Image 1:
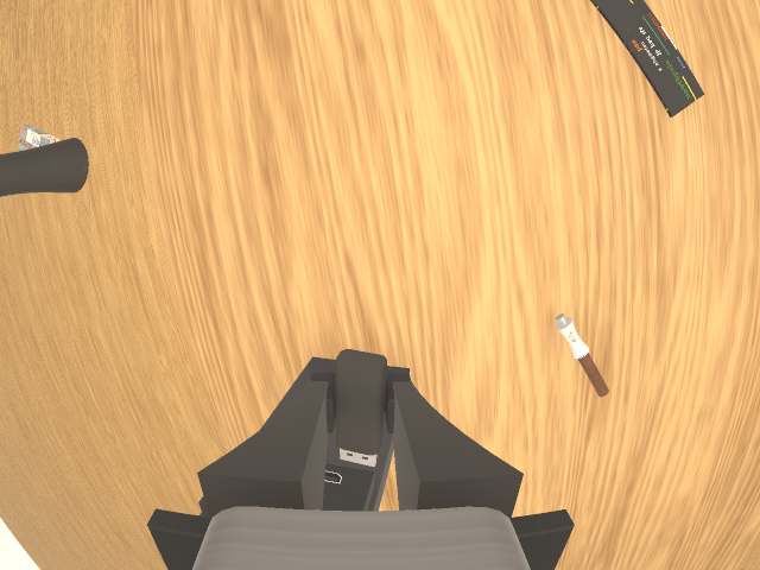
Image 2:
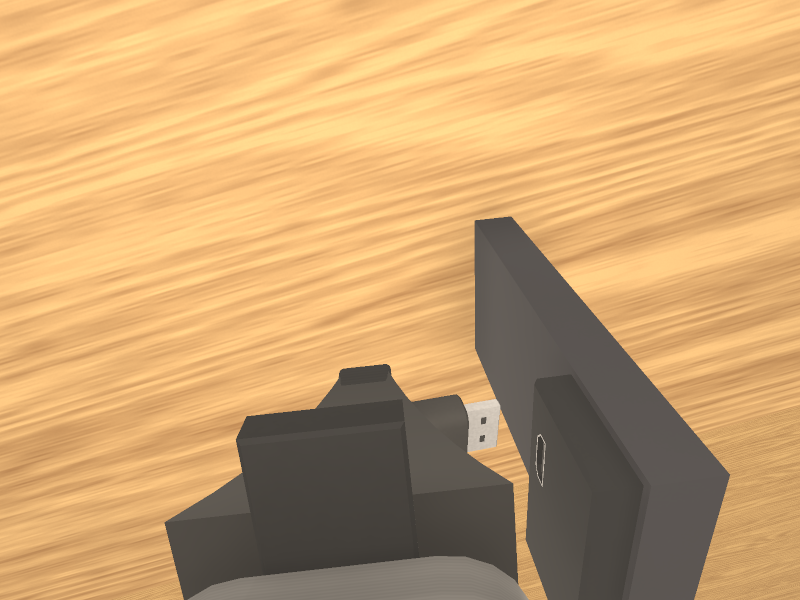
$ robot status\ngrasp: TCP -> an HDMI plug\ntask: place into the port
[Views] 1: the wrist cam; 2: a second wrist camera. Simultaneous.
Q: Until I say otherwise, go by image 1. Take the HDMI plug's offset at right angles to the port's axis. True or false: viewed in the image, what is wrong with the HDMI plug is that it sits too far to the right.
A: True
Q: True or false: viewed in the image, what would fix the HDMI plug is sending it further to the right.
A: False
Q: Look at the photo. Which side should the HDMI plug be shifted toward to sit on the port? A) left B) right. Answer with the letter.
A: A
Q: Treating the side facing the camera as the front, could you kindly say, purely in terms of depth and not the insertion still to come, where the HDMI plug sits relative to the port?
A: In front of it
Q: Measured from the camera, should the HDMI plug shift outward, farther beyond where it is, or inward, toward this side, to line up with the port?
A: Outward
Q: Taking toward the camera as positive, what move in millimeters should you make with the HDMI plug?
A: -4.0 mm
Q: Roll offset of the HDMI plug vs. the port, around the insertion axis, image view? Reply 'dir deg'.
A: cw 4
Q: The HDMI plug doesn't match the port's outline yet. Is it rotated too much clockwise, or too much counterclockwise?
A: It's rotated too much clockwise.
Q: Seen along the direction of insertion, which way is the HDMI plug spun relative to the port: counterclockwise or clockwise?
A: It's spun clockwise.
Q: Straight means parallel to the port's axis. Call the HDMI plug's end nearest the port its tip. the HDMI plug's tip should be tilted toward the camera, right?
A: yes
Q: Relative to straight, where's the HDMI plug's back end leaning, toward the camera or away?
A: It's leaning toward the camera.
